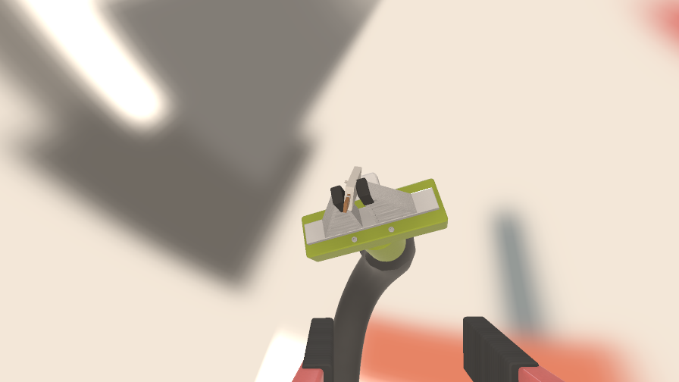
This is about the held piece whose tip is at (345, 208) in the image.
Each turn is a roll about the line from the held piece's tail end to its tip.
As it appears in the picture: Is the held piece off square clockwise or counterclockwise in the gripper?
clockwise

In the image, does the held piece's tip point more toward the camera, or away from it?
toward

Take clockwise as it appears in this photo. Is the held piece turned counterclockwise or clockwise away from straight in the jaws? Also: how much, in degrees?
25 deg clockwise
